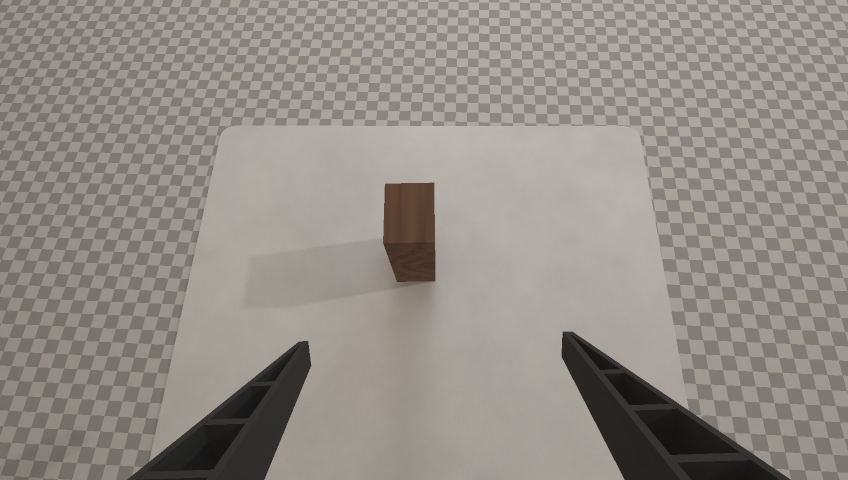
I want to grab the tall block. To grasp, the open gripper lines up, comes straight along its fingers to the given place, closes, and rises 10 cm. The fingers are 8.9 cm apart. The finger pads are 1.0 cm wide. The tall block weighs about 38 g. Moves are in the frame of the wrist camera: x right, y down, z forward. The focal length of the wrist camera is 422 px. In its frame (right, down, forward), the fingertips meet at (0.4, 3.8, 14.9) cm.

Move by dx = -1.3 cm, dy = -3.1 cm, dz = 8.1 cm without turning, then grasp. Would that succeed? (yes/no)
yes
